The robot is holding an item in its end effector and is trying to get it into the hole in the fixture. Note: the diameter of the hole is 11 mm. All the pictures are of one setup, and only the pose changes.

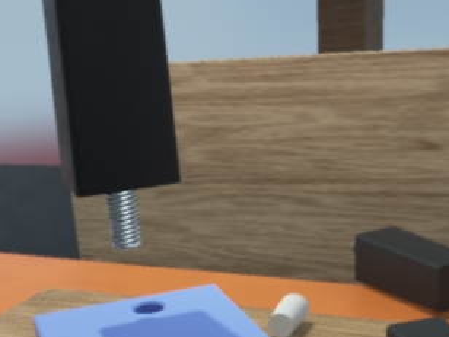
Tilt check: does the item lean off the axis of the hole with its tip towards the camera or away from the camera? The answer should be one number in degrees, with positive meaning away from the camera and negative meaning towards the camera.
0
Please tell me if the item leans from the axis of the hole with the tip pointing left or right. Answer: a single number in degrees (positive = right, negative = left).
0
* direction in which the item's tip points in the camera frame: [0.10, 0.91, 0.40]

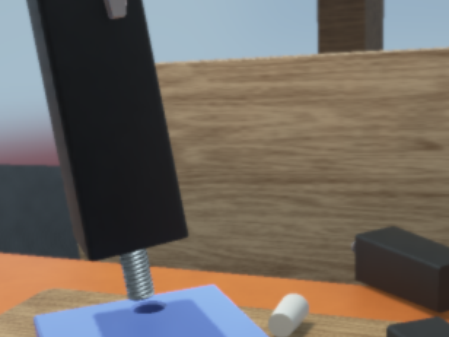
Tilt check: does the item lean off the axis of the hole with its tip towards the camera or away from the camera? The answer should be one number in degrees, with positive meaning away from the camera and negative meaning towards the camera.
+2
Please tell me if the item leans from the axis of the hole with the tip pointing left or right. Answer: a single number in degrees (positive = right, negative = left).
+5
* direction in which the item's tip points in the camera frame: [0.18, 0.88, 0.43]

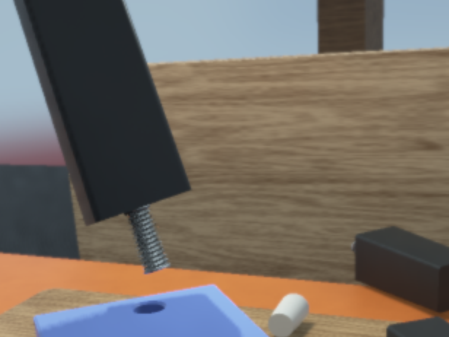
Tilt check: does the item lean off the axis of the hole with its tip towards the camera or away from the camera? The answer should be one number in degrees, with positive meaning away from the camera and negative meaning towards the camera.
-13
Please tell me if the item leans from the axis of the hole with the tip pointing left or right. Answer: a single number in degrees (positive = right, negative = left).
+13
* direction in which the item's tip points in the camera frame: [0.32, 0.93, 0.17]

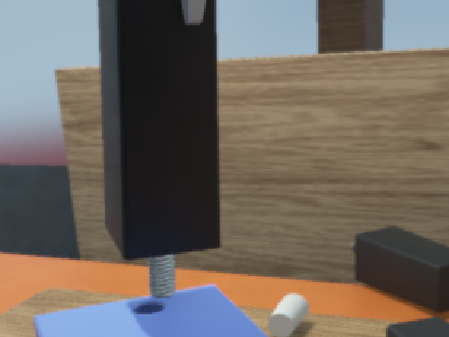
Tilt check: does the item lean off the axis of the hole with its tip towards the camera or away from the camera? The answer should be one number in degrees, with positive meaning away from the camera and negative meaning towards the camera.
+7
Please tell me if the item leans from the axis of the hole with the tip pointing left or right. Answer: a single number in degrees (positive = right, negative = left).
-4
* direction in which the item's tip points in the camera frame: [0.03, 0.86, 0.51]

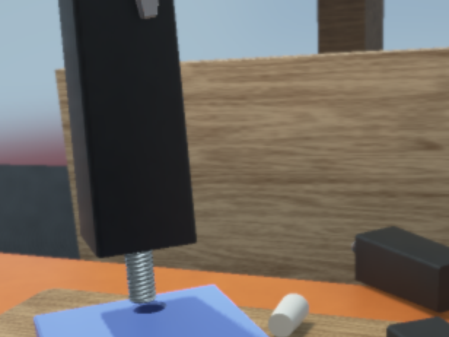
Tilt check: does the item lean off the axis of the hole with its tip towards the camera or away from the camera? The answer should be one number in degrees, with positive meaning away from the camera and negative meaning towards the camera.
0
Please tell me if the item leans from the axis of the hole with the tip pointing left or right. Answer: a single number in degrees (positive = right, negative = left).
-1
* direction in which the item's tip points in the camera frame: [0.09, 0.91, 0.40]

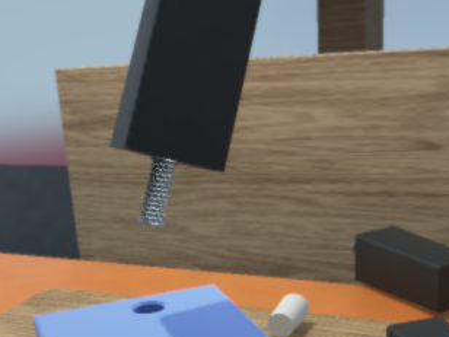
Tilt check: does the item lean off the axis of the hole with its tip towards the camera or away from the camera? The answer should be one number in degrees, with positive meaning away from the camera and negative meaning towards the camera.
-11
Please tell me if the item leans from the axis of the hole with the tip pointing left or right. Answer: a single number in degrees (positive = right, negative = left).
-19
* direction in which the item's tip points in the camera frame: [-0.23, 0.95, 0.21]

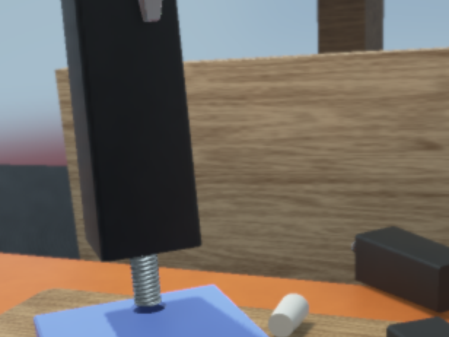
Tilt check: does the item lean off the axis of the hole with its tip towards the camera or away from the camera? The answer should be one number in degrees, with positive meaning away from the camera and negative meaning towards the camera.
0
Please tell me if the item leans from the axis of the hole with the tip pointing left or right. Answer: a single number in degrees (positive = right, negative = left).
0
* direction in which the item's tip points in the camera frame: [0.10, 0.91, 0.40]

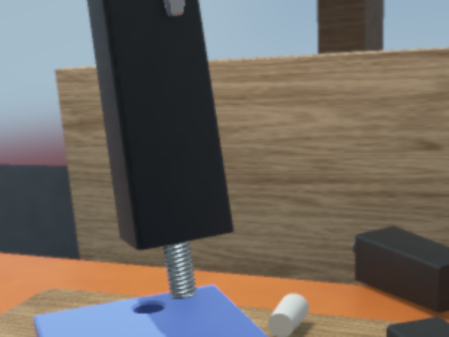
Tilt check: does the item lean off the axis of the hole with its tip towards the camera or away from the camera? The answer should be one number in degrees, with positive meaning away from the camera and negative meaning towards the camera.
-6
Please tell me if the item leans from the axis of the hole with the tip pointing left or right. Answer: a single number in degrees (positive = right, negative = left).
+3
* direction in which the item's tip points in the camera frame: [0.15, 0.94, 0.30]
